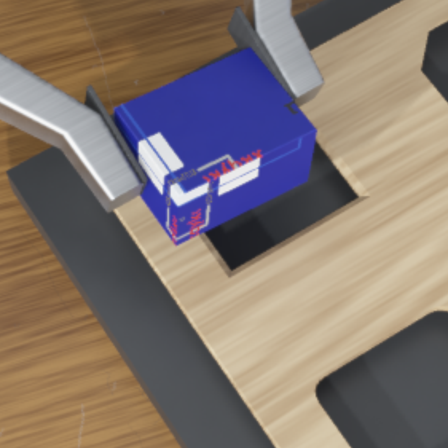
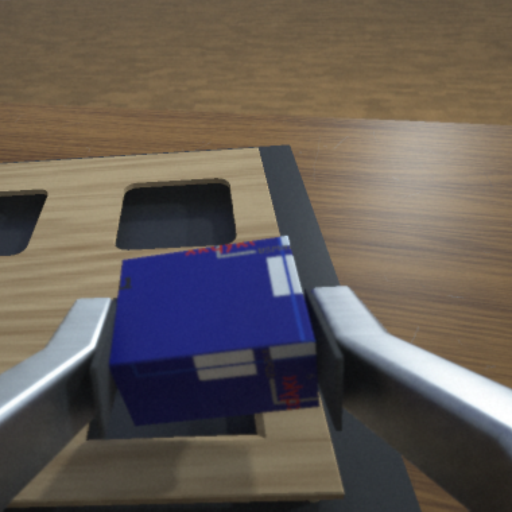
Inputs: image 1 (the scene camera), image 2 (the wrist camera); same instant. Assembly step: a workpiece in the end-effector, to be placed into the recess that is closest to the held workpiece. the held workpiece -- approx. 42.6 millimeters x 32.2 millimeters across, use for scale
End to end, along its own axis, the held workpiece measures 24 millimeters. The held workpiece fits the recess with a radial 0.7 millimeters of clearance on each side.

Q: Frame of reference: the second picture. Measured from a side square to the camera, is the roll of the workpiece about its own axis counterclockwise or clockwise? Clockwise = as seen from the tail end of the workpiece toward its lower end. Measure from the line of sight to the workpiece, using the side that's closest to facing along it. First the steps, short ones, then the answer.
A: Across its lower end, its midline runs from [139, 367] to [305, 348]
Square to the camera, that would run from [140, 378] to [302, 338]
So it's rolled about 8° clockwise
=> clockwise
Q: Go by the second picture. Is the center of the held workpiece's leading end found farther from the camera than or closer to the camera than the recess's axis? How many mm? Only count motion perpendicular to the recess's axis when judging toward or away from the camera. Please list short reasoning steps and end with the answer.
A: The second picture: lower end at [221, 358], recess at [171, 378]
The first picture: lower end at [211, 171], recess at [264, 187]
Let g be the gap along the axis, d the offset away from the second picture's camera, and s the offset to the right in the second picture
s ≈ 13.7 mm
In the second picture it looks 2.9 mm out along the axis: 0.6 g + 0.79 d - 0.06 s = 2.9
In the first picture it looks 4.2 mm out along the axis: 0.49 g - 0.7 d - 0.52 s = 4.2
Solving: g = 14.3 mm, d = -6.2 mm
=> closer, 6.2 mm
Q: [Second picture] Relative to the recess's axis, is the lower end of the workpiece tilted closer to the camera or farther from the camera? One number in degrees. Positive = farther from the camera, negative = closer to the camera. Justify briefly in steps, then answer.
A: Lower end at [221, 358]
20 mm back along its center line: [208, 305]
If it were straight, that would be at [218, 301]
The difference has a component of 2.1 px closer to the camera
At about 3.16 px/mm, that's 2.1 / 3.16 = 0.7 mm
Its tail end leans asin(0.7 / 20) = 2° that way, so its lower end points farther from the camera
=> 2
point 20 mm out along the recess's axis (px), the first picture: [264, 151]
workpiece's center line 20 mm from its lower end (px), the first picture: [215, 127]
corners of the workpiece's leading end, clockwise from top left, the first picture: [114, 161], [244, 101], [307, 181], [175, 247]
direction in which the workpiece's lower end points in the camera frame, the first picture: [-0.09, 0.48, 0.87]
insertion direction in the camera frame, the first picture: [-0.01, 0.39, 0.92]
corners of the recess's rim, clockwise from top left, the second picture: [101, 334], [244, 328], [257, 431], [84, 437]
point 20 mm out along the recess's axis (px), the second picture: [164, 328]
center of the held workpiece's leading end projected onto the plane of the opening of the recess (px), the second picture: [222, 393]
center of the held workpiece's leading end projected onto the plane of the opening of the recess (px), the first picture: [212, 196]
